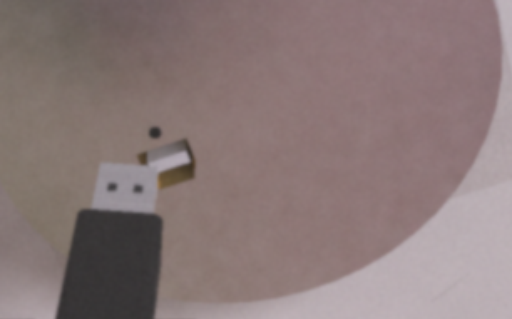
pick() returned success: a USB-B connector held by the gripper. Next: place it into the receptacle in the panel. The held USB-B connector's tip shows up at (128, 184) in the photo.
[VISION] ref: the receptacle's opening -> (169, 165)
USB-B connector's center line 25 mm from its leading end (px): (109, 303)
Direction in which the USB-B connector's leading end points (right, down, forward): [0.12, -0.66, 0.75]
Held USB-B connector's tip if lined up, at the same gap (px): (175, 240)
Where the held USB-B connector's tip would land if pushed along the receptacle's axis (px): (126, 111)
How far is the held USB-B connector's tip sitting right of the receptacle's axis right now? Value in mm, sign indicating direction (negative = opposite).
-6
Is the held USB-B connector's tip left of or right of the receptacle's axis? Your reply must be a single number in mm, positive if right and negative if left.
-6
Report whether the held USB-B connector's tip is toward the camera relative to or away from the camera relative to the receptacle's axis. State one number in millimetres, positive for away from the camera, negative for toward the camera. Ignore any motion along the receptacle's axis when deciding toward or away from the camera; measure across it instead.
-10
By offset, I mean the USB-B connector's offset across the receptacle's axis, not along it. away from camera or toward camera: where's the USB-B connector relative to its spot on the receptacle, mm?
toward camera, 10 mm
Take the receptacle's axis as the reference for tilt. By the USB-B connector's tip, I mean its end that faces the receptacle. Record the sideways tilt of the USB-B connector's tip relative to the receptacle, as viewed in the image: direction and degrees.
Right, 7°
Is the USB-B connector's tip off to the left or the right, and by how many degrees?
The right, 7°
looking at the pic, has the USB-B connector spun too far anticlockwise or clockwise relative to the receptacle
clockwise
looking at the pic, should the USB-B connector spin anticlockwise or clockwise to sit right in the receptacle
anticlockwise
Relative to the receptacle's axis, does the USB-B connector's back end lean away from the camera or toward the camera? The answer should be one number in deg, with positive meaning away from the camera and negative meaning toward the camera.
2
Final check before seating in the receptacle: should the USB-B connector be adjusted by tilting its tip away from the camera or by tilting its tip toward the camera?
It should be adjusted by tilting its tip 2° away from the camera.
